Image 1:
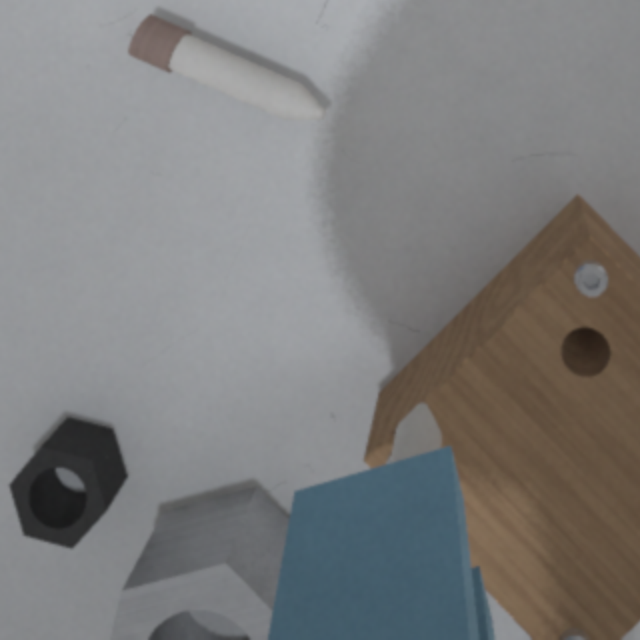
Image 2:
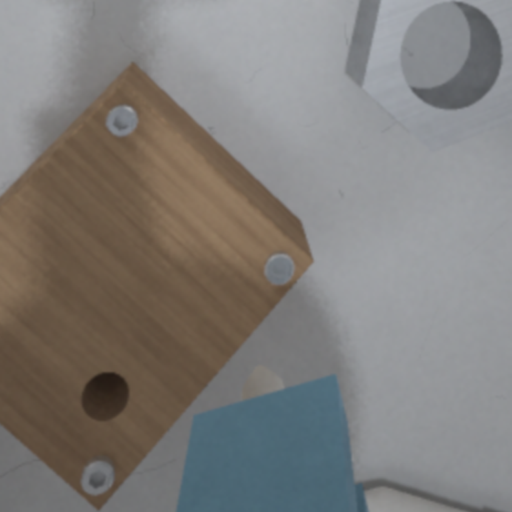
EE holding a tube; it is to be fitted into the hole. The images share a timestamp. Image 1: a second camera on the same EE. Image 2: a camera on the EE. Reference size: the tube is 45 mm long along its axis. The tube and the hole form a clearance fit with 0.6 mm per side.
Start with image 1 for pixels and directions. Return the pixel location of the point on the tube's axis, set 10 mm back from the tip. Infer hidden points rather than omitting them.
(417, 448)
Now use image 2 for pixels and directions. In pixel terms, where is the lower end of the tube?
(259, 370)
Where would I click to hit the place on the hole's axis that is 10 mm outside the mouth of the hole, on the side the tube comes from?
(98, 431)
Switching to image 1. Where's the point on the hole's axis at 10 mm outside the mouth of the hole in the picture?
(592, 384)
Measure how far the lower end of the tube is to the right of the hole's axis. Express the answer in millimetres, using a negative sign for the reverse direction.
-31.0
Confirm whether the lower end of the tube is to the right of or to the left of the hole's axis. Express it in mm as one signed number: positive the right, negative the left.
-31.0
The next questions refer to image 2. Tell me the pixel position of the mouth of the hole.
(105, 396)
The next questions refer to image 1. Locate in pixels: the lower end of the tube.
(422, 408)
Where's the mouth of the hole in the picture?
(585, 352)
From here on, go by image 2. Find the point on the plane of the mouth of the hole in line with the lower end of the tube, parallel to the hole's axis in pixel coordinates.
(256, 346)
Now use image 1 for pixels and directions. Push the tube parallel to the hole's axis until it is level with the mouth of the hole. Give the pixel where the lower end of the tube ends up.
(426, 380)
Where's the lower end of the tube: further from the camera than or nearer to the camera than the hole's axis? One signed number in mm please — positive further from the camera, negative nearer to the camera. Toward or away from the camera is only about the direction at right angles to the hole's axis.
5.7
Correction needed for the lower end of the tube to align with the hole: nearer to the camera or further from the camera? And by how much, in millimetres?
Nearer, 5.7 mm
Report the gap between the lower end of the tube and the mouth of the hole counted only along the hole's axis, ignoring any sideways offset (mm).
8.2 mm
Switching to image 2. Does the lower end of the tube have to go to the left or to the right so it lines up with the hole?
Left
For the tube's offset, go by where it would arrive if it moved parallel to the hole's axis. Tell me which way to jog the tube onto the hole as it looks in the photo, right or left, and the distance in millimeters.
Left, 30.6 millimeters
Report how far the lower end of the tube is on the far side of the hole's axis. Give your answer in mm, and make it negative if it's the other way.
-7.6
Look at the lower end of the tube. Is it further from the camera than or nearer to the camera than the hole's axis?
Nearer
